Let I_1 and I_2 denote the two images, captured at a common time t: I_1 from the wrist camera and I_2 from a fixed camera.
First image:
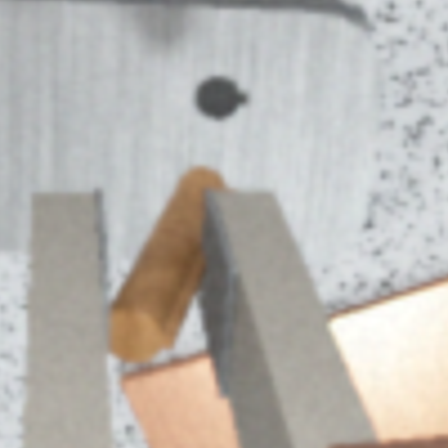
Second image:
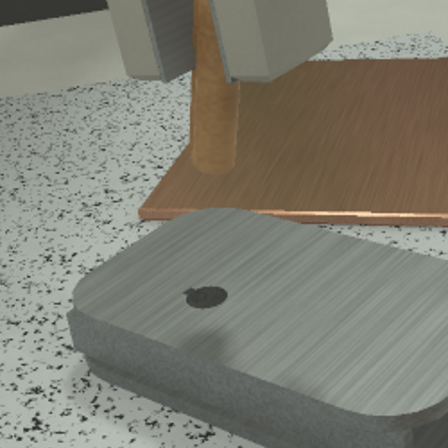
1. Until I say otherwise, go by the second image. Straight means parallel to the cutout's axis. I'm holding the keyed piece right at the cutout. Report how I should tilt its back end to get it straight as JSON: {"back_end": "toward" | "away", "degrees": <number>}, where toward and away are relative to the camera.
{"back_end": "away", "degrees": 9}
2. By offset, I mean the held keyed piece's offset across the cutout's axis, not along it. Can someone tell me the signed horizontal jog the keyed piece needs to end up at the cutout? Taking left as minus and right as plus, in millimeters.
-5.6 mm
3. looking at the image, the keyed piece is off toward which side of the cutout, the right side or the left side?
the right side
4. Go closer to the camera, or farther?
Closer.
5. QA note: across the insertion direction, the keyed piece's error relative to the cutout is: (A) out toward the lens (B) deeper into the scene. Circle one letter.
B
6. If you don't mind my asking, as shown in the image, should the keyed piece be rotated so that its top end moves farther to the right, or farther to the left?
Its top end should move 9° farther to the left.
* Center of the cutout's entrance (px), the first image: (217, 98)
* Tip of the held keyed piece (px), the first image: (203, 188)
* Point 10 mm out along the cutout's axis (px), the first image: (219, 117)
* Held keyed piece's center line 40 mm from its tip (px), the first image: (141, 313)
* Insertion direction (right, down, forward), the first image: [0.10, -0.31, 0.95]
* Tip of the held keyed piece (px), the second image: (213, 164)
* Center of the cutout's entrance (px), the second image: (206, 297)
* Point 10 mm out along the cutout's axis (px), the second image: (200, 257)
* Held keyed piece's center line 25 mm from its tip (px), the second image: (219, 52)
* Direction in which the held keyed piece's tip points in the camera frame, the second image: [-0.08, 0.80, 0.59]
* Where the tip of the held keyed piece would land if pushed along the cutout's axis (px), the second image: (231, 290)
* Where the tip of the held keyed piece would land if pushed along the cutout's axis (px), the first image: (200, 120)
